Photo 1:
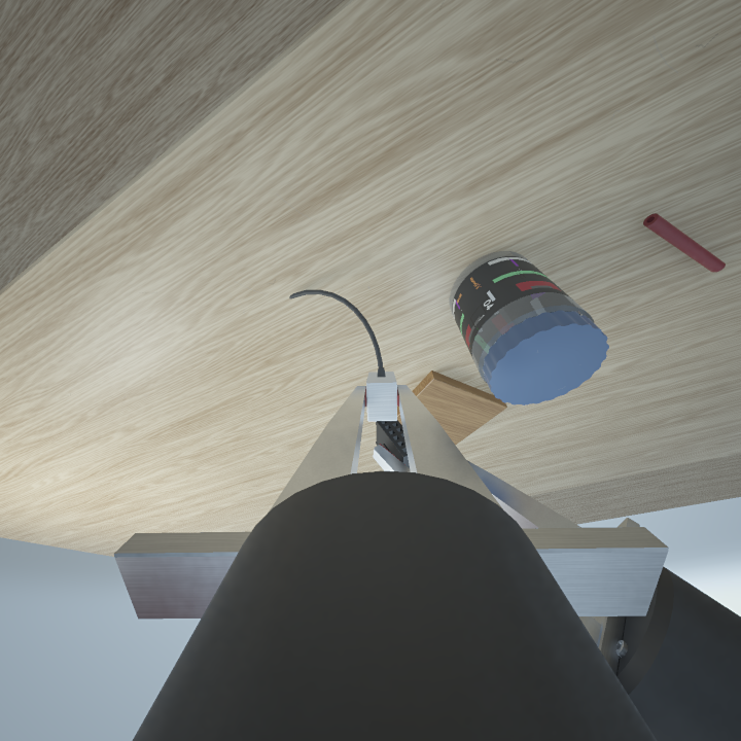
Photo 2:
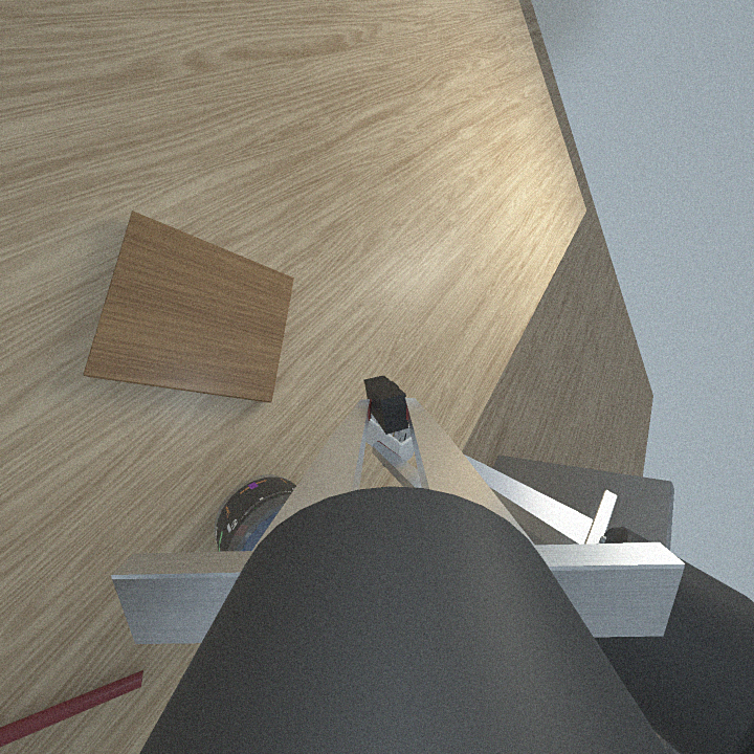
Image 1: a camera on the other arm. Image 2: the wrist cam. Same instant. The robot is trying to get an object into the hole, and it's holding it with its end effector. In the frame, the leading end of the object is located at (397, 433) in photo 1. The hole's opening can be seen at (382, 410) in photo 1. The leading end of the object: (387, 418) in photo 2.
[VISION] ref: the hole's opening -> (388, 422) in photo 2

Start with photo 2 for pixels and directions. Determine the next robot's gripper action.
Swing the object's rear end 15° to the right and 13° toward the viewer, pivoting on its leading end. Twist it 26° anticlockwise, as seen from its rear end. Shift the object 1.2 mm to the right and 12.3 mm away from the viewer. Then slide it straight in.
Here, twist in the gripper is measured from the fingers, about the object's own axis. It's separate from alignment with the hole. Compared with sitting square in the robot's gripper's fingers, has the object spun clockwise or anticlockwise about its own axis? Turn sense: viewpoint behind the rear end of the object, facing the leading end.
Anticlockwise
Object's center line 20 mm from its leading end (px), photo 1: (397, 455)
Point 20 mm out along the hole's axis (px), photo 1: (382, 438)
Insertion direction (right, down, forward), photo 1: [-0.03, -0.98, -0.18]
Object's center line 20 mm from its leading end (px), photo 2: (383, 390)
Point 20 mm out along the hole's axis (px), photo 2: (391, 400)
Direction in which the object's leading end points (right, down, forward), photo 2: [0.13, 0.93, 0.34]
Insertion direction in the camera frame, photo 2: [-0.10, 0.81, 0.57]
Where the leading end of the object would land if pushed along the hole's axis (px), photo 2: (384, 433)
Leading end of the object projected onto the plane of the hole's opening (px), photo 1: (397, 413)
